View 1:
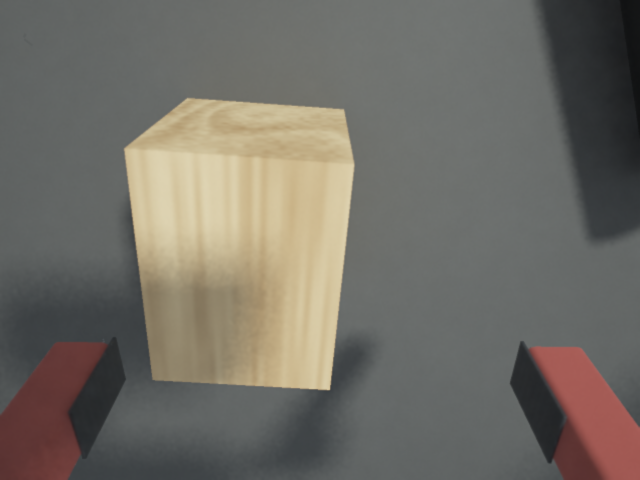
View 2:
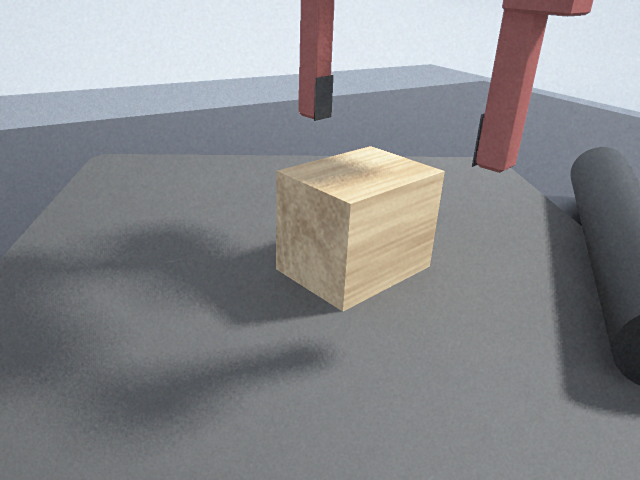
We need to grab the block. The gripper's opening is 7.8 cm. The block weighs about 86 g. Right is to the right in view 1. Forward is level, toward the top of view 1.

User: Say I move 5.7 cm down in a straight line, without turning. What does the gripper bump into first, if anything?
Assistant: The block
